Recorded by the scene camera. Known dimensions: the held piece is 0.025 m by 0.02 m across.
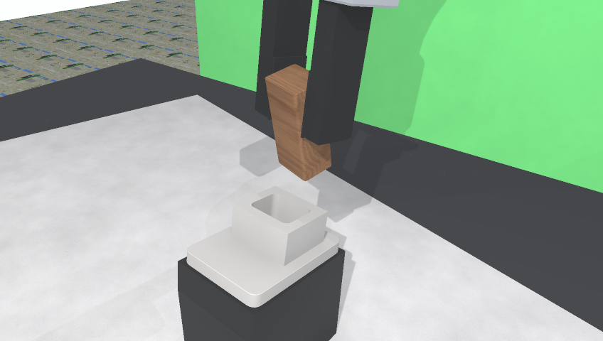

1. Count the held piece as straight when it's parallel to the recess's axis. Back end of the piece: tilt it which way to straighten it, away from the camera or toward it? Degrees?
Away from the camera, 15.7°

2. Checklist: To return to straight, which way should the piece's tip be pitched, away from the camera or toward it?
The tip should be pitched 15.7° toward the camera.

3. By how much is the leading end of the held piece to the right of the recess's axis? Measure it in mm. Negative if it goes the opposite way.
10

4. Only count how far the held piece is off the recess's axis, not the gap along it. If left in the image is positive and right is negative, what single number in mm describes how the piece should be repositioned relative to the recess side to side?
+10 mm

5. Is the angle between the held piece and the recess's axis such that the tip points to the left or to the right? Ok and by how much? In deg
right, 11.5°

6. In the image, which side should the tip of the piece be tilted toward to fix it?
Left

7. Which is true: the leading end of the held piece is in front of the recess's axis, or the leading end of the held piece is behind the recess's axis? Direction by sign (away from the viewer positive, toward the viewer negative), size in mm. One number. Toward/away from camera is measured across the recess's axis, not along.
5

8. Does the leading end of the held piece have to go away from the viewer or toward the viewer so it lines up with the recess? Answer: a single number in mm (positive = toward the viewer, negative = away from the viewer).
5

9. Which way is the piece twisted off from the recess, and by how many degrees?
Clockwise, 12.1°
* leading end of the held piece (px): (304, 163)
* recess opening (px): (281, 207)
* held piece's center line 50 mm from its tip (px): (295, 84)
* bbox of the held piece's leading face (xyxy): [277, 146, 333, 182]
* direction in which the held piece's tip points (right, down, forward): [0.10, 0.77, 0.64]

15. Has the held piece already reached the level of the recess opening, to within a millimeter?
no
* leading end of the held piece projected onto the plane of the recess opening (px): (299, 205)
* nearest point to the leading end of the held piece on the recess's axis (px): (285, 165)
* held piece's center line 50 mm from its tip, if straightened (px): (316, 75)
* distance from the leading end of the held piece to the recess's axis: 12 mm
